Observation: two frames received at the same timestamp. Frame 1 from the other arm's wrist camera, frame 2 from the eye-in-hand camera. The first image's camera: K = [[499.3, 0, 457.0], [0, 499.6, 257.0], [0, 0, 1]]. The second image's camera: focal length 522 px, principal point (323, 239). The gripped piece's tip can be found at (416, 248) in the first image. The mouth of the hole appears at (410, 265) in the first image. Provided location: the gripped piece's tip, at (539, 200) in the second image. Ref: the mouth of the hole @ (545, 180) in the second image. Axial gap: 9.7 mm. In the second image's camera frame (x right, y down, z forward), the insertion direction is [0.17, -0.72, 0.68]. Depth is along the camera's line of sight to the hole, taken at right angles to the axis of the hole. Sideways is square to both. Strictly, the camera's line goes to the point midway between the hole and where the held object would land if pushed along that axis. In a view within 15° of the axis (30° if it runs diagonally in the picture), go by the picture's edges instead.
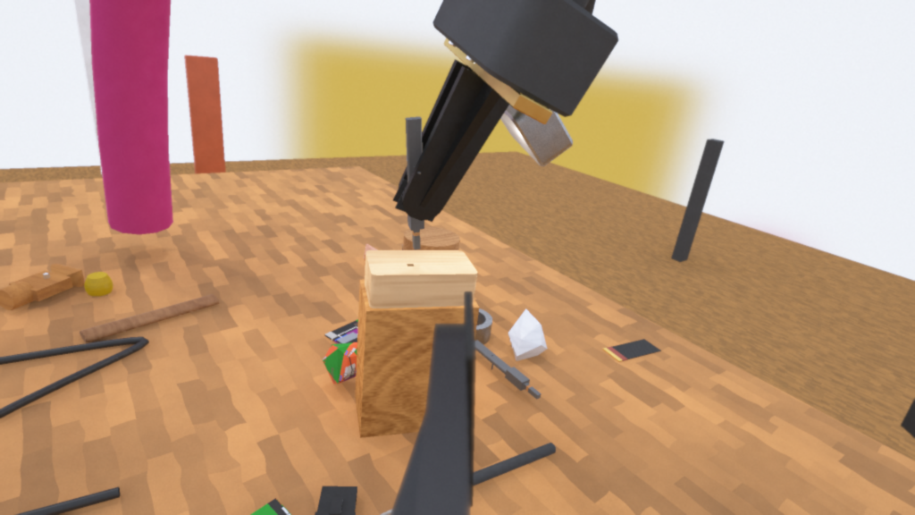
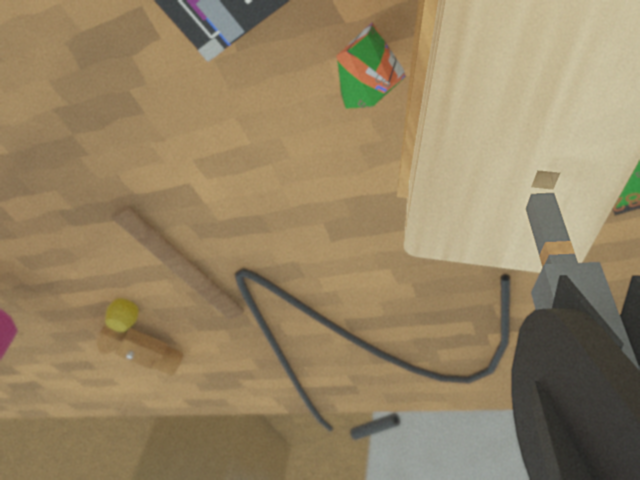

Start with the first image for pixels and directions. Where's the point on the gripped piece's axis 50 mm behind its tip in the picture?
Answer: (414, 169)
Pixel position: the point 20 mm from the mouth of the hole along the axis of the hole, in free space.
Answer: (413, 233)
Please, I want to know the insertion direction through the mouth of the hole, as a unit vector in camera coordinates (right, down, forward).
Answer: [-0.11, 0.92, 0.38]
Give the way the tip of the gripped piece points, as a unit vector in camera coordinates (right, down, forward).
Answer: [-0.03, 0.83, 0.56]
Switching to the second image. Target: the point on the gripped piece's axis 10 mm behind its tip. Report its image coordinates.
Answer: (555, 251)
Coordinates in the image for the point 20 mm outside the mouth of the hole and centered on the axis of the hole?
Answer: (561, 264)
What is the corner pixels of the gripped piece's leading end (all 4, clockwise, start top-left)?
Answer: (530, 193), (554, 191), (548, 206), (525, 207)
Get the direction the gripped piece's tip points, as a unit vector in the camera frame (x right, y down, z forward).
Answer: [0.00, -0.81, 0.59]
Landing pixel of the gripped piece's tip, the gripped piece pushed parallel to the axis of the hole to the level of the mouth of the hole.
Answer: (532, 162)
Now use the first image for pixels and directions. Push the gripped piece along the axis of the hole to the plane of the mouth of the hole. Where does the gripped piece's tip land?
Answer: (415, 263)
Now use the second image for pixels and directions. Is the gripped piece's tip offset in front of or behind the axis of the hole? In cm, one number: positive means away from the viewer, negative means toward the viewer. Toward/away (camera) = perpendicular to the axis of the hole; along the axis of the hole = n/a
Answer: -0.44
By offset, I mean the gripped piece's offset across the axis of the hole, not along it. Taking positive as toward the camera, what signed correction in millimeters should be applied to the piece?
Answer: -4.4 mm
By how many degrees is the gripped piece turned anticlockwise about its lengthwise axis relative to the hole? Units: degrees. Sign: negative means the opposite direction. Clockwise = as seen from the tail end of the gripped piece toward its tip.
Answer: 5
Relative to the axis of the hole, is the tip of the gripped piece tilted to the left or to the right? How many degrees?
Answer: left, 6°
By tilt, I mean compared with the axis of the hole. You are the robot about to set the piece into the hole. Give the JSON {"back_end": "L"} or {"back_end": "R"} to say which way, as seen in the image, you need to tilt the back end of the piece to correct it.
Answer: {"back_end": "L"}
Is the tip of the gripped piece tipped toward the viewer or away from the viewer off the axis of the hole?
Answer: toward
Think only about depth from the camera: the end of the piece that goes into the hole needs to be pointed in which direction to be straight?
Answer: Away from the camera
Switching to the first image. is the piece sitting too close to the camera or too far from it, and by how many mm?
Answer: too far from the camera, 3.8 mm
